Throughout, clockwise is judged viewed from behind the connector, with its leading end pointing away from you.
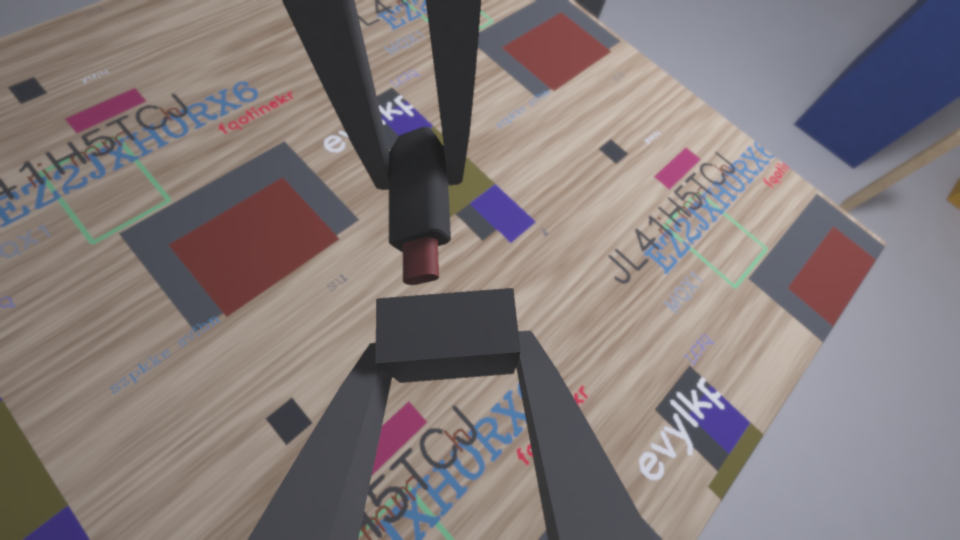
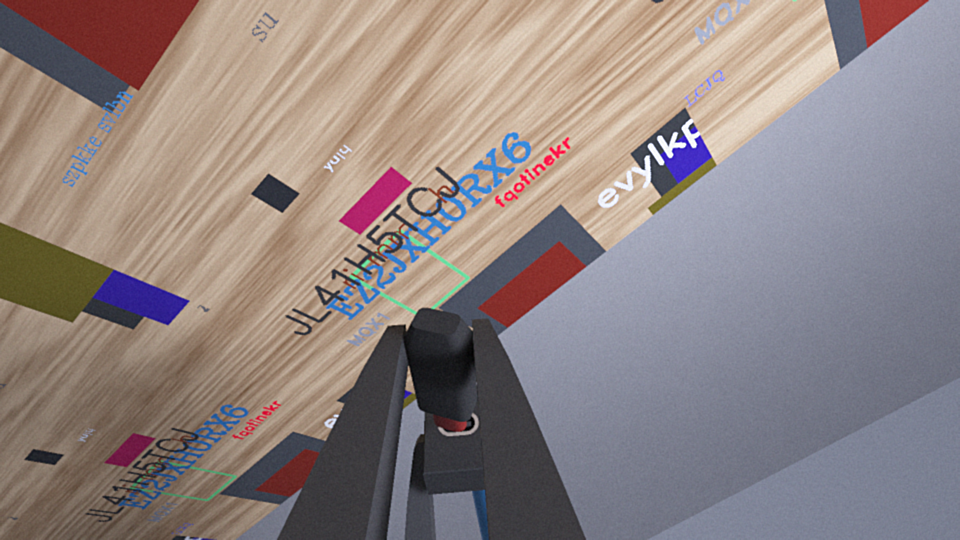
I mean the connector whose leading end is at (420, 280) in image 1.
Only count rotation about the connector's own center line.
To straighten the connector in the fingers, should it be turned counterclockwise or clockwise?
counterclockwise

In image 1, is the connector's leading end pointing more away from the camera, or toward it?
toward
